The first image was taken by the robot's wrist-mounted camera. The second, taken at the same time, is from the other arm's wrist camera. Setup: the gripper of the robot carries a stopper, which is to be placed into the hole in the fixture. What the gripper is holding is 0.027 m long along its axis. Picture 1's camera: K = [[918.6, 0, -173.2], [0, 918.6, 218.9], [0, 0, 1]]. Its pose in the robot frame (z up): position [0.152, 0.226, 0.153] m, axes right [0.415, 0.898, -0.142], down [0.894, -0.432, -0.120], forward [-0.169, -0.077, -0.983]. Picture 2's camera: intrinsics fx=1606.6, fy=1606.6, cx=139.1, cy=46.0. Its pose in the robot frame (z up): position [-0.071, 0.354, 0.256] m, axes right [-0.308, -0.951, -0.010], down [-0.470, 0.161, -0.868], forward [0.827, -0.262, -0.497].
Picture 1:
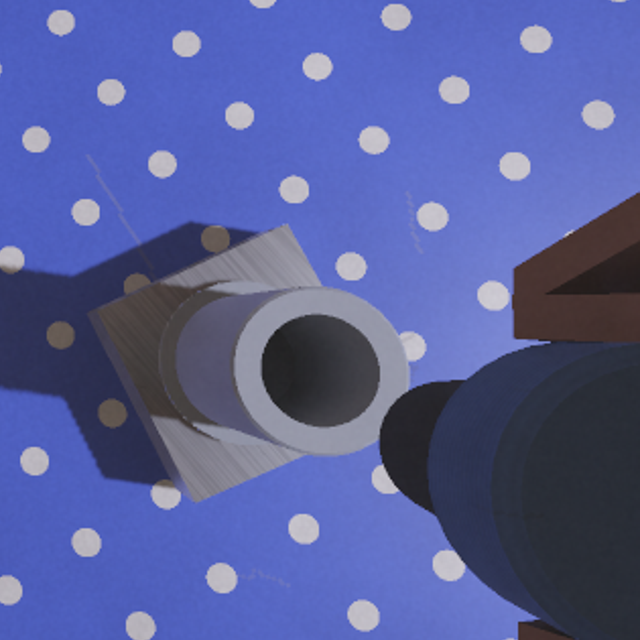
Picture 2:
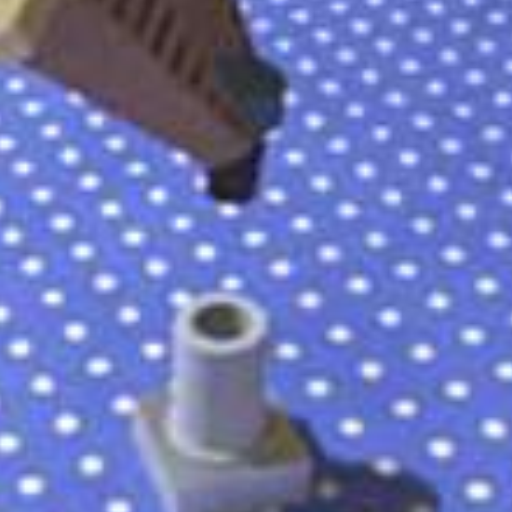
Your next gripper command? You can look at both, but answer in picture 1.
Tilt the stopper's back end 4 degrees away from the viewer, pivoting on its tip. Shift the stopper 0.0051 m toward the top of the picture. Then slide it straight in.
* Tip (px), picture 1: (452, 448)
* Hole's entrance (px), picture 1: (319, 370)
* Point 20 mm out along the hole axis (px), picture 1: (404, 379)
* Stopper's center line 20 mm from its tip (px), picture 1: (602, 488)
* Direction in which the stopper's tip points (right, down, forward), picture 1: [0.21, 0.12, 0.97]
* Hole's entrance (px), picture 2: (221, 321)
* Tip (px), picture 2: (230, 190)
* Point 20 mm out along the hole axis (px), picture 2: (223, 243)
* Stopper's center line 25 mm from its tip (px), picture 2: (242, 84)
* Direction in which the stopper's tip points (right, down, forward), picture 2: [-0.06, 0.86, 0.51]
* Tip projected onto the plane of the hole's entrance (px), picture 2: (228, 306)
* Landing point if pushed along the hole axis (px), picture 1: (313, 415)
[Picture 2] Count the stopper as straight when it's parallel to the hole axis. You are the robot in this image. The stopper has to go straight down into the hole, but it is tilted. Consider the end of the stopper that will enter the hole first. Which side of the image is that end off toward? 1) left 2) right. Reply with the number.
1
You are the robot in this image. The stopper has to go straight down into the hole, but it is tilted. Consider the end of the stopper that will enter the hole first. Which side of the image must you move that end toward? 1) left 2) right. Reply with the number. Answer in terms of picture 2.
2
